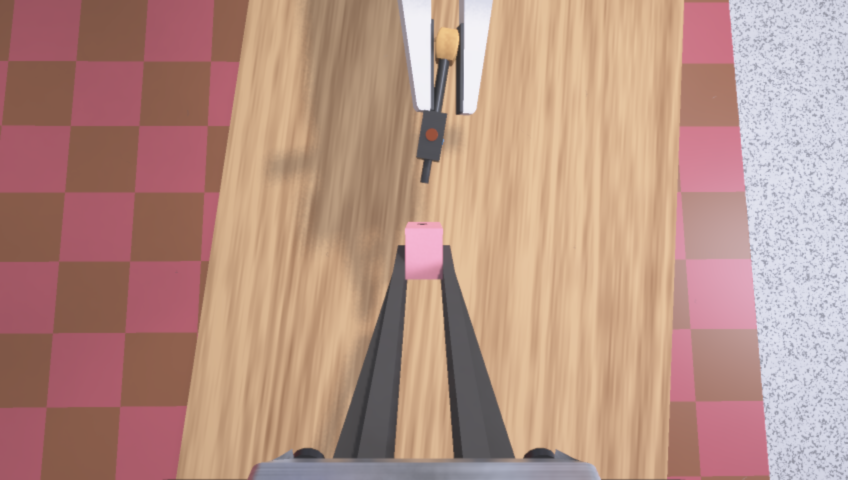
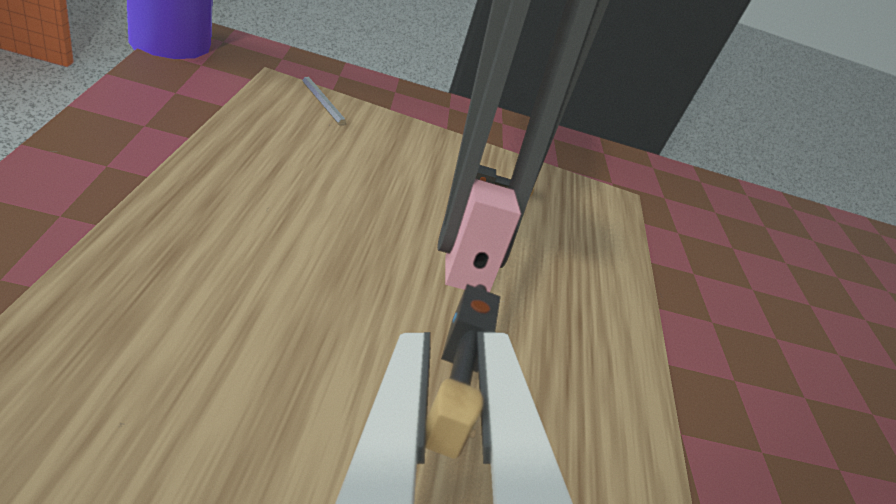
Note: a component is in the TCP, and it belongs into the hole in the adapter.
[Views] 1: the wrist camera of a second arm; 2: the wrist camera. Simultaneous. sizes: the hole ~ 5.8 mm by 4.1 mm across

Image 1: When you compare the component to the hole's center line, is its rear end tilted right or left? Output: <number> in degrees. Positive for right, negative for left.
+9

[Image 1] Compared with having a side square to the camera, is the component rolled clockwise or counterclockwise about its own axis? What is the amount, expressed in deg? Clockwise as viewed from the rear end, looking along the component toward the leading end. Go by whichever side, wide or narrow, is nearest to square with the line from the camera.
Hard to tell from this view: probably between 12° clockwise and 24° counterclockwise. I'd look again from closer, or from another side.

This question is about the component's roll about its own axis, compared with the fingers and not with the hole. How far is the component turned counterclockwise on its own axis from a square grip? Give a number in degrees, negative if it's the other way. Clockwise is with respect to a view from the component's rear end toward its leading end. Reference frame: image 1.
-19

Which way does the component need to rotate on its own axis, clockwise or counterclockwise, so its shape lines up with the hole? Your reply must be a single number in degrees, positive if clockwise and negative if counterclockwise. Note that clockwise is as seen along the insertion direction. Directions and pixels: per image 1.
-1

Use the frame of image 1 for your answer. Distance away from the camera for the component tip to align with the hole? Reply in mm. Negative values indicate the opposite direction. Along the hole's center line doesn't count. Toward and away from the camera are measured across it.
-1

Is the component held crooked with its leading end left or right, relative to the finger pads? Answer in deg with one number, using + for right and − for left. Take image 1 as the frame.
-8
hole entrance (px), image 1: (422, 224)
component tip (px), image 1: (424, 183)
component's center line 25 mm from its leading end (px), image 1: (434, 118)
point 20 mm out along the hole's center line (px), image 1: (422, 172)
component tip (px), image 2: (479, 291)
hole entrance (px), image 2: (480, 260)
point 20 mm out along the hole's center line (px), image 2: (485, 296)
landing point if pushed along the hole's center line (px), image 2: (476, 263)
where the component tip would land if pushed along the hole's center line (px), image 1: (424, 223)

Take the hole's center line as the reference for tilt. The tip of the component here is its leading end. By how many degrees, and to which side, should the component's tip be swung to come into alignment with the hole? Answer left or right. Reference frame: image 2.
9 degrees, left

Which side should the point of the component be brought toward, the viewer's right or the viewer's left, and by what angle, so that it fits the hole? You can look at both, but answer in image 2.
The viewer's left, 9°
